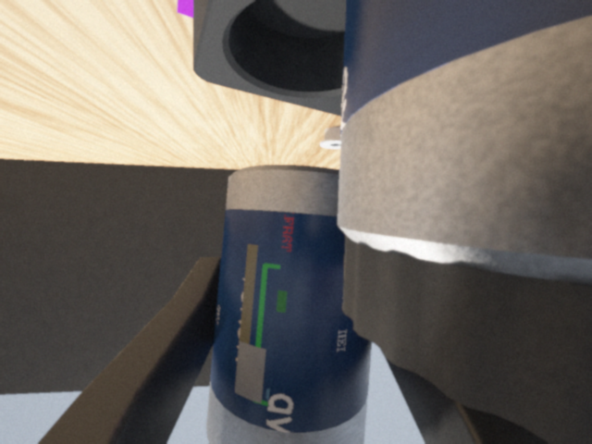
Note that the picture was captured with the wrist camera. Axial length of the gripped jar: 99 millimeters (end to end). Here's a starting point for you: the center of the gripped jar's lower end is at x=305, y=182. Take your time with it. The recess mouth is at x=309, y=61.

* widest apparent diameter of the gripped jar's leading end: 142 px
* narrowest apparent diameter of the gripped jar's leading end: 27 px
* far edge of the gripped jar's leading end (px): x=305, y=192
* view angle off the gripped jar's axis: 80 degrees
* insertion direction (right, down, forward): [0.03, -1.00, -0.06]
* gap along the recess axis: 45 mm
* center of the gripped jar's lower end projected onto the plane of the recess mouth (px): x=309, y=57
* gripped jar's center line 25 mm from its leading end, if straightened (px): x=303, y=249
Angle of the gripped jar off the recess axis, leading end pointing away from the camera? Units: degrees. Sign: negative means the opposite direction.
4
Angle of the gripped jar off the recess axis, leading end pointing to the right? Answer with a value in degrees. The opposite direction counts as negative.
3
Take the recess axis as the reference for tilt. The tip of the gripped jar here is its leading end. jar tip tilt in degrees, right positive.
3
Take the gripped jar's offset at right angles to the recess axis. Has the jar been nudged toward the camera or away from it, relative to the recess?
Toward it
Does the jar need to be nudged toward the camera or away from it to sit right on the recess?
Away from it
